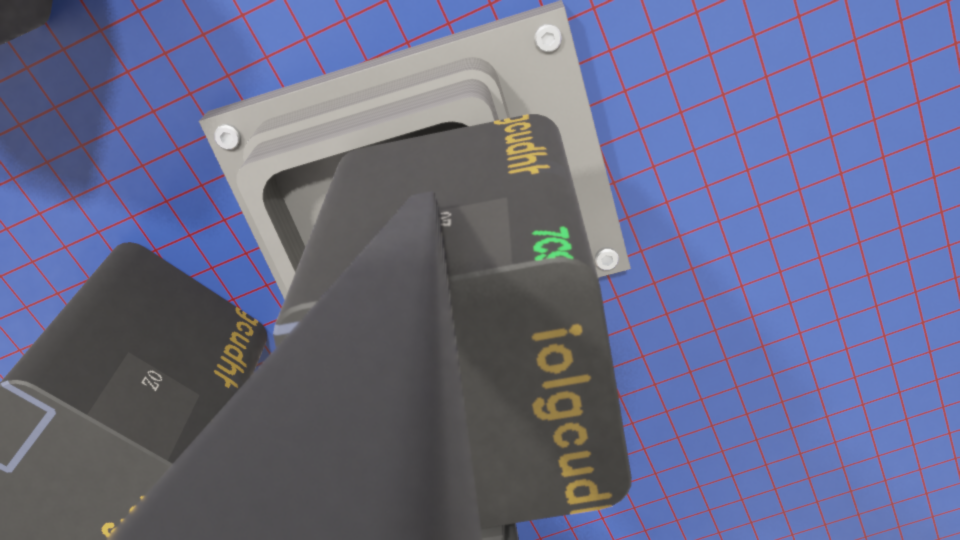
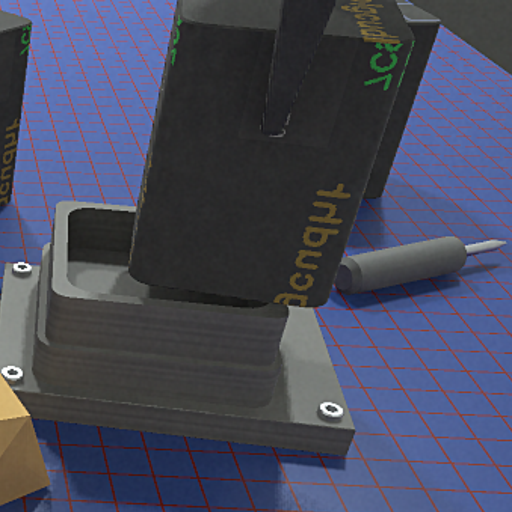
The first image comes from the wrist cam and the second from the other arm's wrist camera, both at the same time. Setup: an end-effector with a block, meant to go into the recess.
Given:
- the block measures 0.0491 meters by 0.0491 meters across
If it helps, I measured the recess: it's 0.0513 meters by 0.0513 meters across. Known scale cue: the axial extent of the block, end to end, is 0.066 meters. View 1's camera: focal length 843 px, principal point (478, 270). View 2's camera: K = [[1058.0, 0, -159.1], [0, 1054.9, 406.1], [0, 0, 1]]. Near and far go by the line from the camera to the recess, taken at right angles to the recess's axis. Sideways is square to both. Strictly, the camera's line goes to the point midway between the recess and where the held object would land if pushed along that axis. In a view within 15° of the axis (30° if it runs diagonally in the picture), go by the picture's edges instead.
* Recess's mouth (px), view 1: (400, 248)
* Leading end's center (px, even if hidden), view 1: (466, 233)
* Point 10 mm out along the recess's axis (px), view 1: (396, 268)
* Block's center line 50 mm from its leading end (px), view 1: (463, 359)
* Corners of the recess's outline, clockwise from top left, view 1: (251, 179), (473, 113), (537, 311), (337, 364)
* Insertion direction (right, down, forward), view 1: [0.00, -0.47, 0.88]
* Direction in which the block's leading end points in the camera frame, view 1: [0.00, -0.48, 0.88]
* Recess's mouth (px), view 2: (162, 254)
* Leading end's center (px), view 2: (225, 253)
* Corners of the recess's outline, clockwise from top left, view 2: (68, 205), (248, 222), (274, 311), (66, 289)
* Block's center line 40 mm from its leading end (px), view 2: (262, 109)
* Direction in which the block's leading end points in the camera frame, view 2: [-0.02, 0.81, 0.59]
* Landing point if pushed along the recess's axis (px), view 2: (223, 259)
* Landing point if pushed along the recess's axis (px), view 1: (466, 229)
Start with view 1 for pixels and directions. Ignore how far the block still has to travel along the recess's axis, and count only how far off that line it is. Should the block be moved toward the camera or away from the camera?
away from the camera
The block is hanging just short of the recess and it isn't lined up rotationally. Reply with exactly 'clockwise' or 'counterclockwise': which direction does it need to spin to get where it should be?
counterclockwise
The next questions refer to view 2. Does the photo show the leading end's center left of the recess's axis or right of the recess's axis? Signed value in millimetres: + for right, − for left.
16
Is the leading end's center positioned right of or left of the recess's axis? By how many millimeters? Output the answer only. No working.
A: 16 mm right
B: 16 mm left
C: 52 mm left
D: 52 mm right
A
